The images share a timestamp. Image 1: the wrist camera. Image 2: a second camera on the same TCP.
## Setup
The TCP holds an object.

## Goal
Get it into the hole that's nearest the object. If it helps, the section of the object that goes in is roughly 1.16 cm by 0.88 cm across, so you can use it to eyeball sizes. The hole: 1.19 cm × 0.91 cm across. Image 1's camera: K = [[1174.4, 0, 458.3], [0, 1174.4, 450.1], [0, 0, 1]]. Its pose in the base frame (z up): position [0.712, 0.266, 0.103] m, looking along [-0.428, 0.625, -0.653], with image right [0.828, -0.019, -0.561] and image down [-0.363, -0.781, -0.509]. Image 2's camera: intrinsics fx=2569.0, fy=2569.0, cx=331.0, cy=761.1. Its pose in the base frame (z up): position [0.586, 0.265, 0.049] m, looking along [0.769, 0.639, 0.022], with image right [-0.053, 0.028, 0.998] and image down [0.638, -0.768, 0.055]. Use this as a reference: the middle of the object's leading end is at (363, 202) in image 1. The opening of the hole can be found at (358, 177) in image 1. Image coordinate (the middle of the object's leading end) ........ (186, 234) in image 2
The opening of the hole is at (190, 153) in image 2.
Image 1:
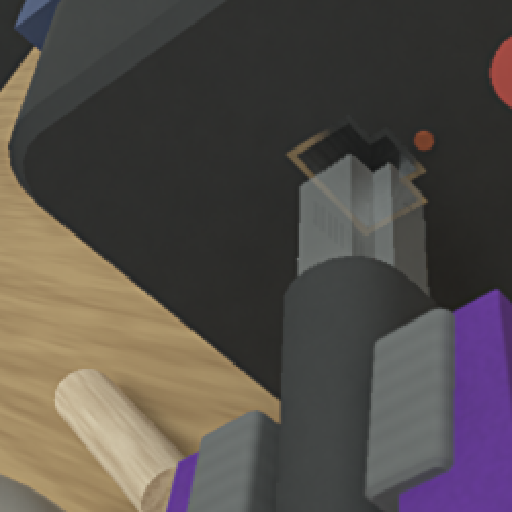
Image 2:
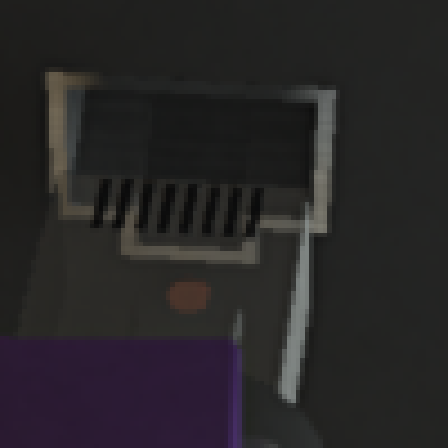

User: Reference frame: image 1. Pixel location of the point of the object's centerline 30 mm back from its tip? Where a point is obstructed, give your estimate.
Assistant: (368, 439)
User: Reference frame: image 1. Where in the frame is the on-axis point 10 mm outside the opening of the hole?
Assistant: (354, 242)
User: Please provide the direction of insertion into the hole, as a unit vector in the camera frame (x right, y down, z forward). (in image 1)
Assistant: [-0.02, -0.78, 0.62]
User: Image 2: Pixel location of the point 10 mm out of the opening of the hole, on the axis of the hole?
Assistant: (176, 290)
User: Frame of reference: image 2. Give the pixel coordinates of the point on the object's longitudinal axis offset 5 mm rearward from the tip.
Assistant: (172, 305)
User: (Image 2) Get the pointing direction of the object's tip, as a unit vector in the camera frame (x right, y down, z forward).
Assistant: [0.09, -0.77, 0.63]
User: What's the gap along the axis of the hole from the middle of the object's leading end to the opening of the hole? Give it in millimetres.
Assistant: 4.8 mm
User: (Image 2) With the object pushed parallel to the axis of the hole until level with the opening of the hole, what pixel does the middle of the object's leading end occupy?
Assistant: (193, 171)
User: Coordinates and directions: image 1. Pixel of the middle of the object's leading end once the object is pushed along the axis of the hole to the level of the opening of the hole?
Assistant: (365, 172)
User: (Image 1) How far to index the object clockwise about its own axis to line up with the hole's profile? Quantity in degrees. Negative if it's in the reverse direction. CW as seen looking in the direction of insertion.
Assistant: 2
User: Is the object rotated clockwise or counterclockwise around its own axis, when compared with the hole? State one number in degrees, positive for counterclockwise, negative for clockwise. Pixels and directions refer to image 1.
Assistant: 2
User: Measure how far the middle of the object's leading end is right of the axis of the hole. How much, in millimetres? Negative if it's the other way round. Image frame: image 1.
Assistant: 0.7
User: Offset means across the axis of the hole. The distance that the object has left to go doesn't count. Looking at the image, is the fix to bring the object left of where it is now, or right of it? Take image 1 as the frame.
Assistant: The fix is to bring it left.
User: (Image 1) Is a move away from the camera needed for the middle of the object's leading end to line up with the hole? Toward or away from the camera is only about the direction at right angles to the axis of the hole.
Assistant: Yes
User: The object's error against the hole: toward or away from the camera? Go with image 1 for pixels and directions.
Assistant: Toward
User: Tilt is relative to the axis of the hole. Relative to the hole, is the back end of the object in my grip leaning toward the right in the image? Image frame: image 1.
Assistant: Yes
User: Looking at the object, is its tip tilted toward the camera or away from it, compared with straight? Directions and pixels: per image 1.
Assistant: toward
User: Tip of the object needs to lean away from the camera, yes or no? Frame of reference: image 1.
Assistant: Yes
